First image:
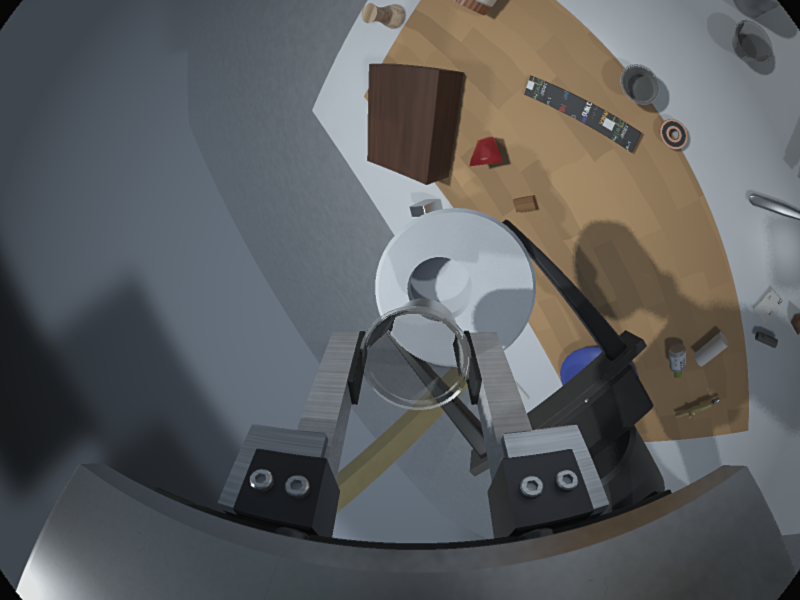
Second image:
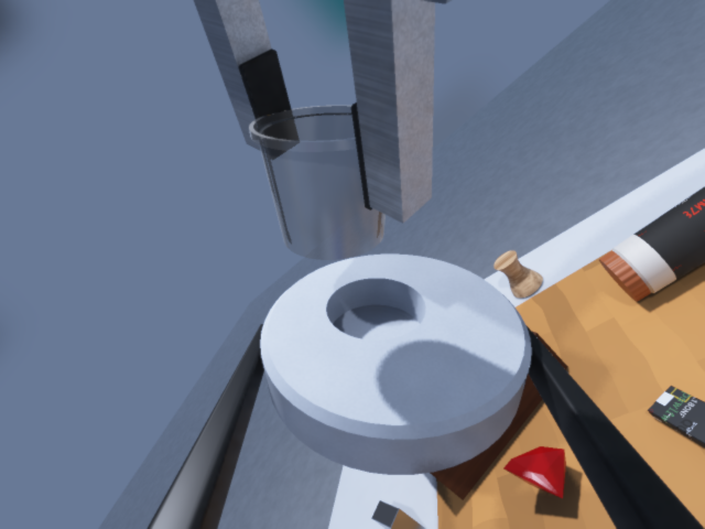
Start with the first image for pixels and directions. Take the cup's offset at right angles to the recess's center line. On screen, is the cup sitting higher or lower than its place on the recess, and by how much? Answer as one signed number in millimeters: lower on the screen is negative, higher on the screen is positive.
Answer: -11.7 mm
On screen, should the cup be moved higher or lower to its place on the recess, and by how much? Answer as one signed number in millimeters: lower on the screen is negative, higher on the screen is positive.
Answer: +11.7 mm
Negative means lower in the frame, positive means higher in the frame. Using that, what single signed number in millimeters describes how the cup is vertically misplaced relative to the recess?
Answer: -11.7 mm
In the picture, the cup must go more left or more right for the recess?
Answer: More right
